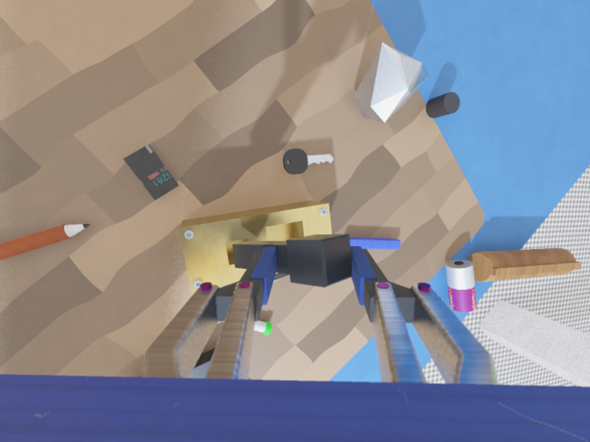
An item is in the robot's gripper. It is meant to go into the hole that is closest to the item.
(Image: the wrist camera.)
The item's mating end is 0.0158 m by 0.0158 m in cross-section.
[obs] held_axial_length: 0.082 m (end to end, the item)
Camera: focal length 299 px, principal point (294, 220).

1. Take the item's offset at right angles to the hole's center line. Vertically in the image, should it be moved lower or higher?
Lower

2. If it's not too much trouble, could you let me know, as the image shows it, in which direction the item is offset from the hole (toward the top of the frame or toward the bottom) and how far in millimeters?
Toward the top of the frame, 1.5 mm

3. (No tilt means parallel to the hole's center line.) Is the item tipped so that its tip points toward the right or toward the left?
Its tip points toward the left.

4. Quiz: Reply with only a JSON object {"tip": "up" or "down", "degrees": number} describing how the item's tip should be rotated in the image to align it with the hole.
{"tip": "up", "degrees": 8}

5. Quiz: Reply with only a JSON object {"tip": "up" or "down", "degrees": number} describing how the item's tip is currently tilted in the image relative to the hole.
{"tip": "down", "degrees": 8}

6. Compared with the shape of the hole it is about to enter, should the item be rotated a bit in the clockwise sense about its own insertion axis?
No
